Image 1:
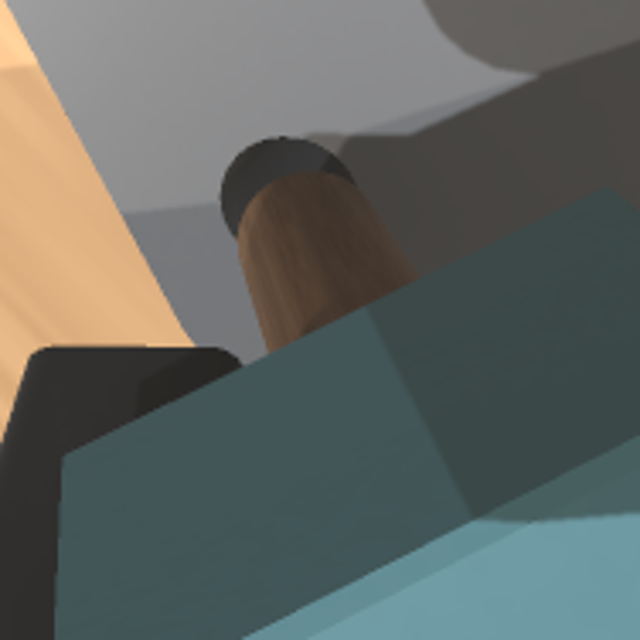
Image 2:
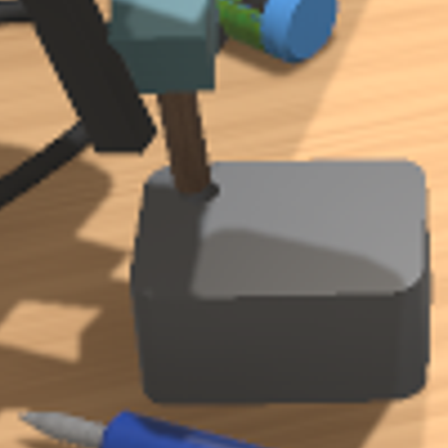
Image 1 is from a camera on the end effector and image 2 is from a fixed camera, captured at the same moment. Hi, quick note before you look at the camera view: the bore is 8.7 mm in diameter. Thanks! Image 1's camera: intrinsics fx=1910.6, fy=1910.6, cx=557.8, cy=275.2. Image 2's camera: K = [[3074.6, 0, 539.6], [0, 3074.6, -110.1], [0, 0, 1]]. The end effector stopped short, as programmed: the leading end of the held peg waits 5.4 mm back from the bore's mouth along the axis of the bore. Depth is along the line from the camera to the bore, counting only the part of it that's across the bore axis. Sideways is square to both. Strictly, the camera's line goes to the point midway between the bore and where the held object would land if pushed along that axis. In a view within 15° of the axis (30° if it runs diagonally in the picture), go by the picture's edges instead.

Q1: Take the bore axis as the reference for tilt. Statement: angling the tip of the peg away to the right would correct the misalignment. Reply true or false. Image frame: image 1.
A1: true

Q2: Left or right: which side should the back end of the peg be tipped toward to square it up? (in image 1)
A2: Left

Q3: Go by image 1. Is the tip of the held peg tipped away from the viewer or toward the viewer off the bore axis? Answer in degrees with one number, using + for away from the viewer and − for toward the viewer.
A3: 17.8

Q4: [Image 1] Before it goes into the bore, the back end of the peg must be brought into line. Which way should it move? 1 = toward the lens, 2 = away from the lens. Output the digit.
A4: 2

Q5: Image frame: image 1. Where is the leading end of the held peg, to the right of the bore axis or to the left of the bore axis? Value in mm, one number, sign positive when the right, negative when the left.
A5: 2.1

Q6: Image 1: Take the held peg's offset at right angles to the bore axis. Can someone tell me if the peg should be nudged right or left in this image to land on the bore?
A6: It should be nudged left.
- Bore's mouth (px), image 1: (290, 204)
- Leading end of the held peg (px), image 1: (310, 241)
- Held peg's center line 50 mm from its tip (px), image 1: (469, 576)
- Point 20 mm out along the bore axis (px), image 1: (202, 346)
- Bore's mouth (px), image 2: (199, 191)
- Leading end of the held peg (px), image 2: (191, 177)
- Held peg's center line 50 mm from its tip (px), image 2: (168, 50)
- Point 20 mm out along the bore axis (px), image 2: (191, 117)
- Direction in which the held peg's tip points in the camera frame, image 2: [0.01, 0.60, 0.80]
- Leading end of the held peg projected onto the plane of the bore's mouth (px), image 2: (193, 197)
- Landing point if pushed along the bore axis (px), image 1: (329, 208)

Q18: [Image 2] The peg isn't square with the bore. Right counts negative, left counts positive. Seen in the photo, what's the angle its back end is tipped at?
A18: 2.3°

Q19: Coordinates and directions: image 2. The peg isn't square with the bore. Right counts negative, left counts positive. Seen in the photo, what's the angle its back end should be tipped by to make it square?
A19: -2.3°
